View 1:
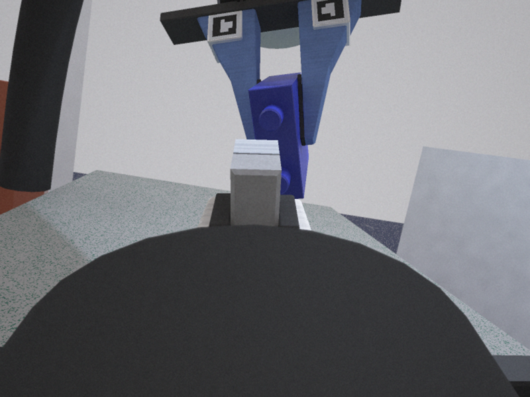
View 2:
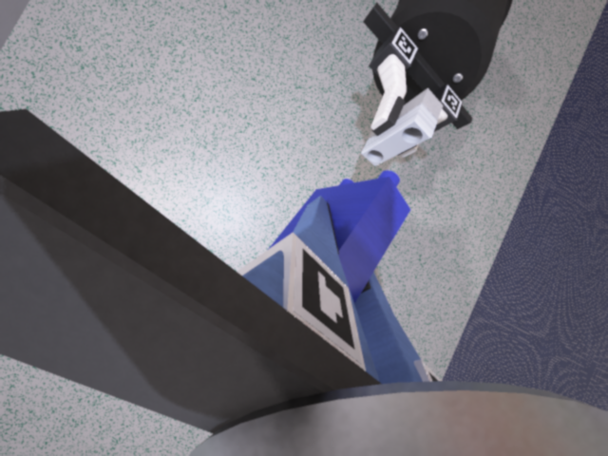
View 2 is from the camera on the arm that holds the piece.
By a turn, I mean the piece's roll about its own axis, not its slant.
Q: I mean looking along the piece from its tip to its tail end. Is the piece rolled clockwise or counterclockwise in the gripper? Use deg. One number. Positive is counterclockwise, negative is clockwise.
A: 0

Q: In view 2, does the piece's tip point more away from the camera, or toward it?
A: Away
